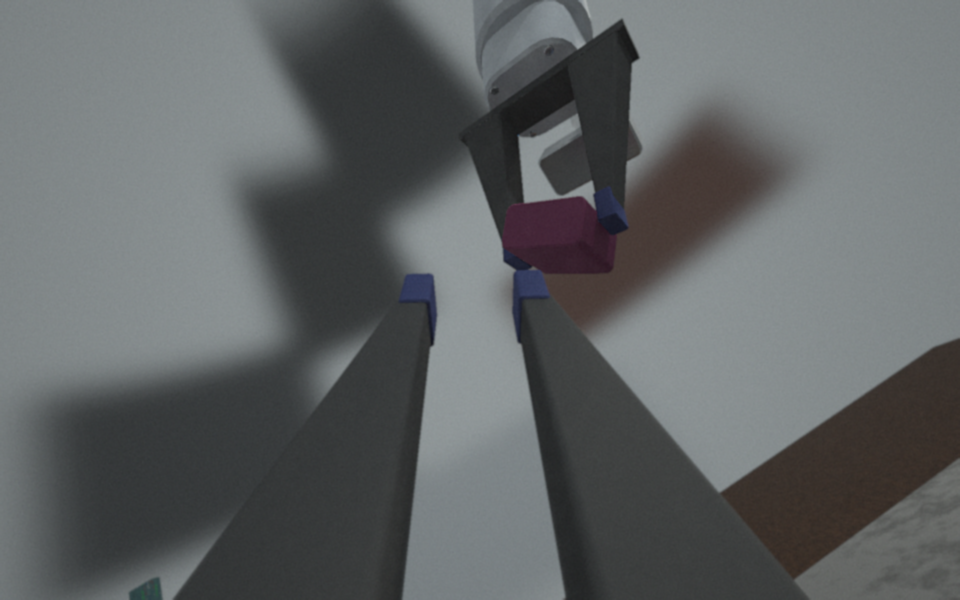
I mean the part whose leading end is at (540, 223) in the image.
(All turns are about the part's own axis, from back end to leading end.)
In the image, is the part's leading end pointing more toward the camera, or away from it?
Toward

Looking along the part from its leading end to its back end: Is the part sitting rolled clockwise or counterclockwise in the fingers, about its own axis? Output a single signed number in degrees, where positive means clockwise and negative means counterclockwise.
19.2

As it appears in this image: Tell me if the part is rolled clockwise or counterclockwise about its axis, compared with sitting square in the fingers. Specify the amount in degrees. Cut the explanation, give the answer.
Clockwise, 19.2 deg

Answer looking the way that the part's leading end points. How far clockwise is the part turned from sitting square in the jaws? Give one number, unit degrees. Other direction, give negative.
-19.2

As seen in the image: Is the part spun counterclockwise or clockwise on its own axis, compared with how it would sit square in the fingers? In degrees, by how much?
Clockwise, 19.2 deg
